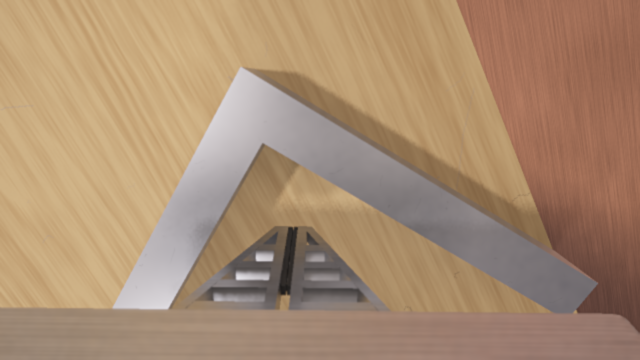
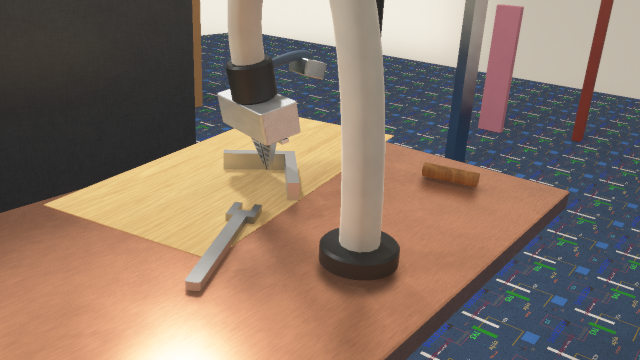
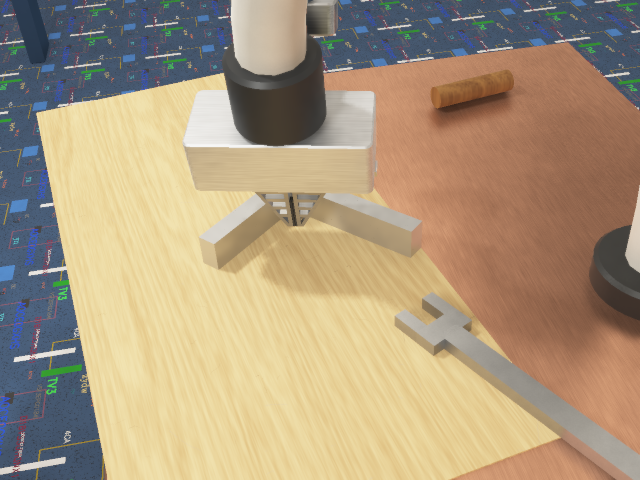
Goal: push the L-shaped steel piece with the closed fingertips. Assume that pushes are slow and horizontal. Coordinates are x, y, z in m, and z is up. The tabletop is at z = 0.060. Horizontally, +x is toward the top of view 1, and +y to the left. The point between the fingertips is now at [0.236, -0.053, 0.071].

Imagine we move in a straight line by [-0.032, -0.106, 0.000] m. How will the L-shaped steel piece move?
It slides along with almost no turn.

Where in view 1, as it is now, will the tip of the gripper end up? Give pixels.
[578, 311]
